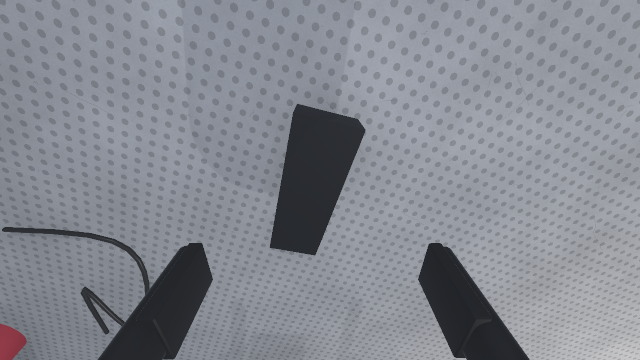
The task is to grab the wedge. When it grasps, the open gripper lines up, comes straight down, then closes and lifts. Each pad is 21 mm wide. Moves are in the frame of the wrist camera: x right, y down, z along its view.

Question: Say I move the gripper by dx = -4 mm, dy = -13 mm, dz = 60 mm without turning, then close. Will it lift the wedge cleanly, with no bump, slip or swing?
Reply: No.

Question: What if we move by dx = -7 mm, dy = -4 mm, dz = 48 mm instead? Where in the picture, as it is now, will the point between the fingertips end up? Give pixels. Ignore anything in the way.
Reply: (307, 230)

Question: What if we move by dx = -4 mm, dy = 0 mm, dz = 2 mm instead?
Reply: (308, 260)

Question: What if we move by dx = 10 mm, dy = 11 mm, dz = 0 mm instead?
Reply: (338, 284)

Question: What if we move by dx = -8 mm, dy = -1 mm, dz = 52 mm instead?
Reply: (306, 233)
